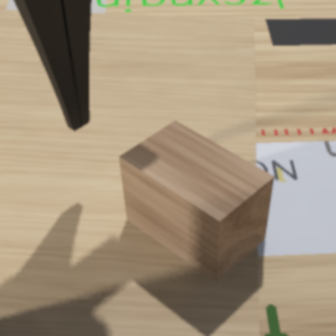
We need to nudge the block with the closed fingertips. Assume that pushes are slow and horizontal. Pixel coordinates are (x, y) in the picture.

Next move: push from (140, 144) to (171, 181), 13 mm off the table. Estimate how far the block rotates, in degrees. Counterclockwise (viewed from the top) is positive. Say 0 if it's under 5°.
0
